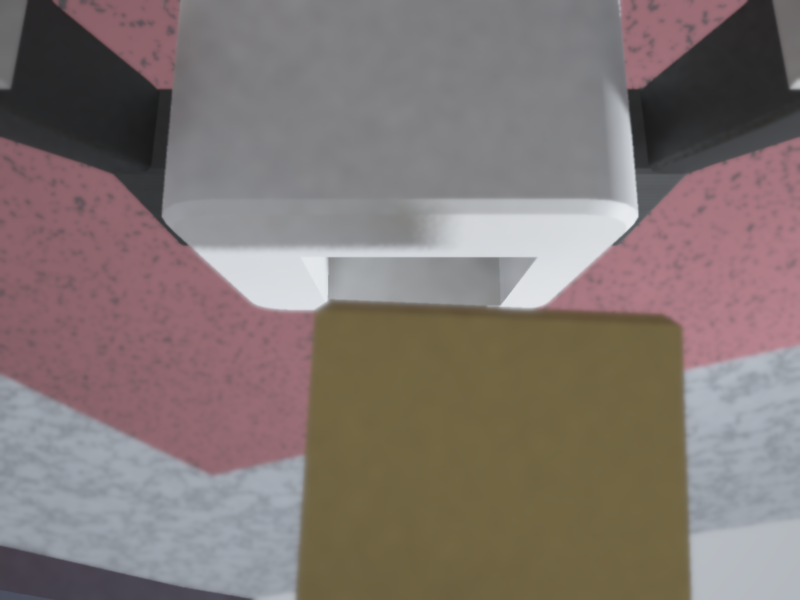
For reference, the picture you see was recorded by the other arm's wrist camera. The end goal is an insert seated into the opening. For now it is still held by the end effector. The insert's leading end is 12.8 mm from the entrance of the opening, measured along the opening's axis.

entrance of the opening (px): (416, 285)
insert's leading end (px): (476, 328)
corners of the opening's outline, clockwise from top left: (300, 257), (537, 257), (500, 305), (327, 305)
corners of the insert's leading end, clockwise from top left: (330, 299), (663, 313), (572, 346), (354, 337)
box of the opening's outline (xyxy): [300, 257, 537, 305]
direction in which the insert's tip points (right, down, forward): [0.04, -0.98, 0.17]
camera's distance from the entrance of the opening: 10.6 cm
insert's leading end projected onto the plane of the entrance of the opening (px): (473, 223)
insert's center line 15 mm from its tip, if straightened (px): (480, 461)
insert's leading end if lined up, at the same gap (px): (416, 360)

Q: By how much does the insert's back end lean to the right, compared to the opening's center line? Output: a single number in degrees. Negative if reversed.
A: -2.6

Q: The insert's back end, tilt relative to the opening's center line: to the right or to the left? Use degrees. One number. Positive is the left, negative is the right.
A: 2.6

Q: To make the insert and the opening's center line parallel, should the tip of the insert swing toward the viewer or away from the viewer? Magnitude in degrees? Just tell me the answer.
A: 2.3 deg away

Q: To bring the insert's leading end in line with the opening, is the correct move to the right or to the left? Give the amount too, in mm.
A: 8.2 mm left

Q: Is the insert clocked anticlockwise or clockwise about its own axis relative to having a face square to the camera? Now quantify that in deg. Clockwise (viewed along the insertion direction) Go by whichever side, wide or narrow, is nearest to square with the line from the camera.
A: 6.7 deg clockwise

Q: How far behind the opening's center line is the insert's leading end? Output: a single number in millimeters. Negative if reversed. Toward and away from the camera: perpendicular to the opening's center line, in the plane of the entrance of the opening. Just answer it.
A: -30.9

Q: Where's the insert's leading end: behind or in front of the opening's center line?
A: in front
